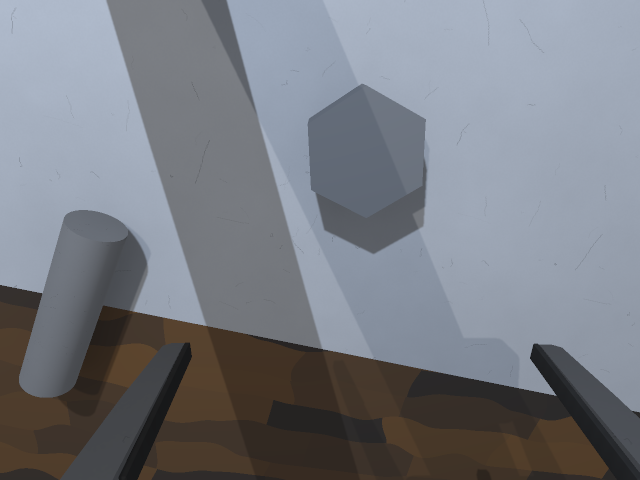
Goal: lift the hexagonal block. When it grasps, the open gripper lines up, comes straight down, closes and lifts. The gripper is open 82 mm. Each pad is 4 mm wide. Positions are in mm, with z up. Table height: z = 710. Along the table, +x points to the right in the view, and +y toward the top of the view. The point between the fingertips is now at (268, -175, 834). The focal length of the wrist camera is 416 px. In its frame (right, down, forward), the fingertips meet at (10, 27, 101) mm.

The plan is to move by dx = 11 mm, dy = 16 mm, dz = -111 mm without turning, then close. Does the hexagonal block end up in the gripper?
Yes

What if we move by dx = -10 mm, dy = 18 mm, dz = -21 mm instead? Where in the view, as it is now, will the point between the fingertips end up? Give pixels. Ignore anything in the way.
(321, 247)
